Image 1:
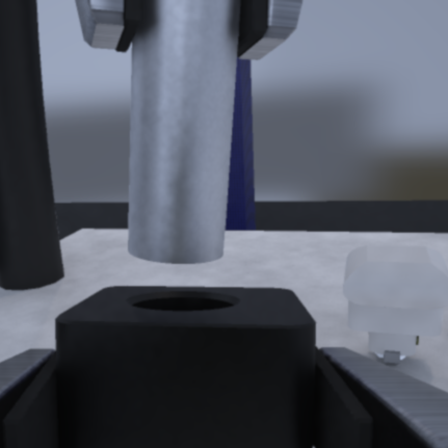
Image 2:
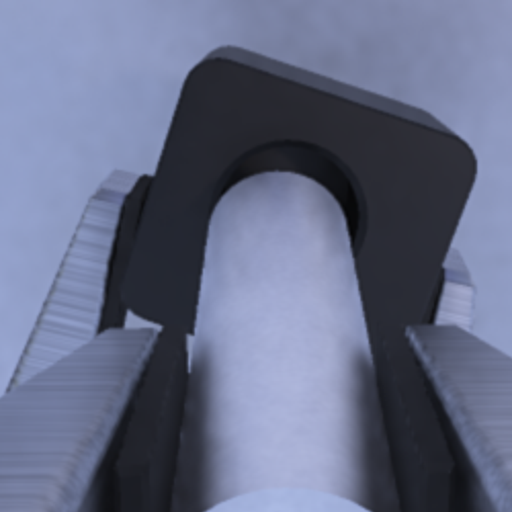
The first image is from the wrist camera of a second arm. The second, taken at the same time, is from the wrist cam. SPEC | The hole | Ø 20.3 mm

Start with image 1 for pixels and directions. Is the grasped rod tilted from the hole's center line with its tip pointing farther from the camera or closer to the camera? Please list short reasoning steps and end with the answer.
If it were straight, the grasped rod would be seen about 85° from end-on
It's seen about 76° from end-on
Its back end leans 85 - 76 = 9° closer to the camera, so its tip points farther from the camera
So: Farther
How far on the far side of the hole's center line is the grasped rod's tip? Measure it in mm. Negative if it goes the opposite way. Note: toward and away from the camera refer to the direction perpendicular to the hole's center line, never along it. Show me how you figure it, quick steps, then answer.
Image 1: tip at (175,251), hole at (182,300)
Image 2: tip at (277,236), hole at (288,218)
Let g be the gap along the axis, d the offset away from image 1's camera, and s the offset to the right in image 1
s ≈ -1.4 mm
In image 1 it looks 9.4 mm out along the axis: 0.98 g + 0.17 d = 9.4
In image 2 it looks 2.3 mm out along the axis: 0.22 g - 0.94 d + 0.26 s = 2.3
Solving: g = 9.7 mm, d = -0.6 mm
So: -0.6
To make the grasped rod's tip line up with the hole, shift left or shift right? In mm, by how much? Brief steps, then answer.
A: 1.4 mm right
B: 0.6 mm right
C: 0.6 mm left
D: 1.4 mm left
Tip at (175,251), hole at (182,300)
Gap along the axis ≈ 9.6 mm
Pushed straight in, it lands at (175,300)
Its miss has a component of 7.1 px left
Scale that way ≈ 5.1 px/mm
Offset = 7.1 / 5.1 = 1.4 mm
So: A
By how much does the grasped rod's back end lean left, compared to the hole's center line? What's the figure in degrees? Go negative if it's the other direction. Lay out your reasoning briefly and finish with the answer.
Tip at (175,251)
30 mm back along its center line: (182,88)
If it were straight, that would be at (175,92)
The difference has a component of 7.6 px right
At about 5.46 px/mm, that's 7.6 / 5.46 = 1.4 mm
Its back end leans asin(1.4 / 30) = 3° that way, so its tip points left
So: -3
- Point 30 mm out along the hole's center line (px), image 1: (182,144)
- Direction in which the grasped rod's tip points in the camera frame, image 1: [-0.05, 0.96, 0.26]
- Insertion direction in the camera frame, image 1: [0.00, 1.00, 0.10]
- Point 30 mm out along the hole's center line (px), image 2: (291,277)
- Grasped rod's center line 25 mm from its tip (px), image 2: (280,327)
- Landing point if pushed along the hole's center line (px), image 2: (277,220)
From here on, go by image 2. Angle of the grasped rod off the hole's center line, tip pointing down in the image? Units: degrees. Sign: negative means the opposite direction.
-10
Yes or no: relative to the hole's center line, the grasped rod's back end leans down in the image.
Yes
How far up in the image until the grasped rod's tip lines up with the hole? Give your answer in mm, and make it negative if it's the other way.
0.3
